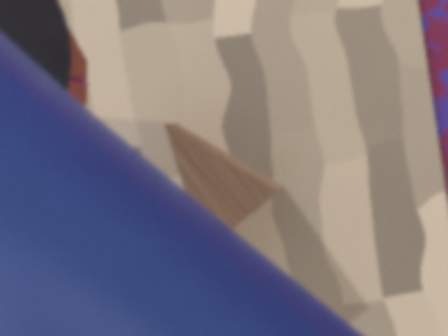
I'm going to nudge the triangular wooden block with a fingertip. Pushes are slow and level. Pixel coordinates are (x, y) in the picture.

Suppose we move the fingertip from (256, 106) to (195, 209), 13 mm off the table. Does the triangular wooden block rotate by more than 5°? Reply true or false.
true
